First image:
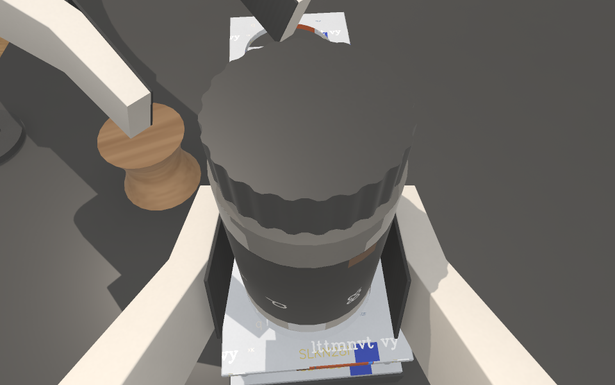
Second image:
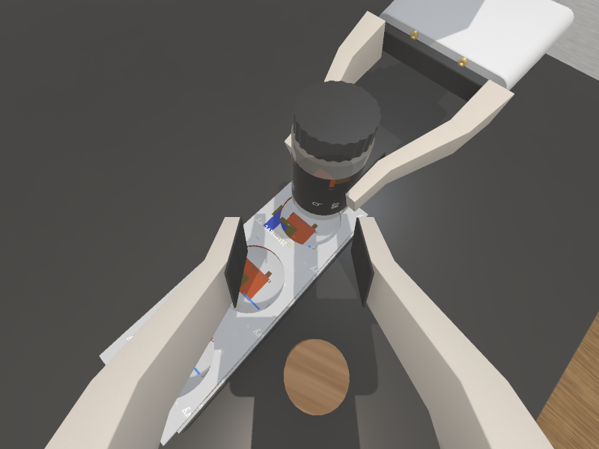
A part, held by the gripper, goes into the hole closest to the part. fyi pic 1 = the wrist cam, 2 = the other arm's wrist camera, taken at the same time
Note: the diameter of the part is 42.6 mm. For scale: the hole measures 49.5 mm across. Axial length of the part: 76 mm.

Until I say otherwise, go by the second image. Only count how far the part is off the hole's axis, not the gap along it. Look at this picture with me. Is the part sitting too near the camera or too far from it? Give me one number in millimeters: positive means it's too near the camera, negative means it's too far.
-6.2 mm
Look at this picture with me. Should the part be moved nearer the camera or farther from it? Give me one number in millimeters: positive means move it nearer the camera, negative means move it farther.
+6.2 mm
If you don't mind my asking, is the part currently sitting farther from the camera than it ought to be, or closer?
farther
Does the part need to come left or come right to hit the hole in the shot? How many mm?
Left, 5.0 mm
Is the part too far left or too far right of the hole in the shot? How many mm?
Right, 5.0 mm
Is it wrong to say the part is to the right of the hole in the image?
No
